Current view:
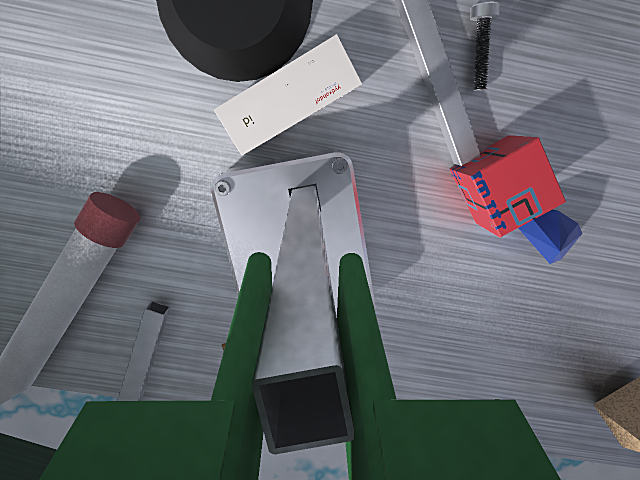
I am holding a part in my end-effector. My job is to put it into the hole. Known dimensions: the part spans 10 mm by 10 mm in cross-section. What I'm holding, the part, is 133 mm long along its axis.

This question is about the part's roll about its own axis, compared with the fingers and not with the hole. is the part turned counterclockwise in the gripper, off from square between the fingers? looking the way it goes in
yes
